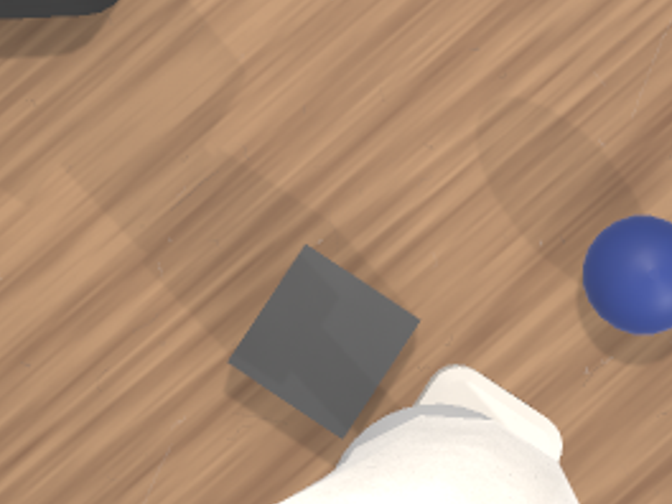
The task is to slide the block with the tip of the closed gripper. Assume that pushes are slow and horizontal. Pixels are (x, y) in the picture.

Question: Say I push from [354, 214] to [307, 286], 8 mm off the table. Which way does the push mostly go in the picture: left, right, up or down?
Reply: down

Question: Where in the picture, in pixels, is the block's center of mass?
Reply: [324, 339]

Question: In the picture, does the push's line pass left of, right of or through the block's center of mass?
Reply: Left of it

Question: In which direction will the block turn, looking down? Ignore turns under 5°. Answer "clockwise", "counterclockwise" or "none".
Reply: counterclockwise
